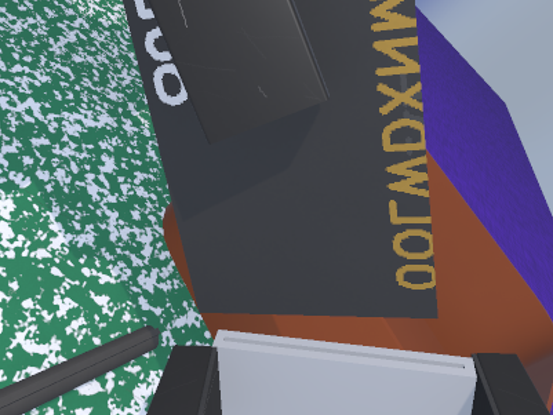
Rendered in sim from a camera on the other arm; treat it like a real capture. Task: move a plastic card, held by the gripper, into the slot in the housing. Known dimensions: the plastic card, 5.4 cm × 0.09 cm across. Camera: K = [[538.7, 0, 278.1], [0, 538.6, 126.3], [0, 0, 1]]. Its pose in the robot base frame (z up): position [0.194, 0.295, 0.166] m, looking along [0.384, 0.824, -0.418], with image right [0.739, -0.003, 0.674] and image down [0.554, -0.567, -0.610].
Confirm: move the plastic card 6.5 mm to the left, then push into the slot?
No. That move goes the wrong way. Tilt the plastic card's rear end 8° to the right, pivoting on its tip. Roll it 3° anticlockwise, as seen from its rear end. Shift the plastic card 6.5 mm to the right. Then guide it straight in.
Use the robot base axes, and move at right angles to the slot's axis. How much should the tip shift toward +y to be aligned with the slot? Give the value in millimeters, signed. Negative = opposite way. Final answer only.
-0.8
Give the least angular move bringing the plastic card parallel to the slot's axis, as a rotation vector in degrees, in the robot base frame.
[3, 8, 0]
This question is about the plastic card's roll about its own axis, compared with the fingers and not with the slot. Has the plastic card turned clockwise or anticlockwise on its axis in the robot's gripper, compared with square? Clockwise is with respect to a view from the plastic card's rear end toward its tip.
Clockwise
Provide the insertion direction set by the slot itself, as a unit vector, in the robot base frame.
[0.67, -0.23, -0.71]
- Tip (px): (311, 314)
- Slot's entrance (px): (339, 352)
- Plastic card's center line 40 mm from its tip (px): (284, 148)
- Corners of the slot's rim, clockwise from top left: (229, 337), (458, 363), (459, 367), (227, 341)
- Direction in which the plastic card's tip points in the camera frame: [0.15, 0.94, 0.32]
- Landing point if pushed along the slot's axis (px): (311, 349)
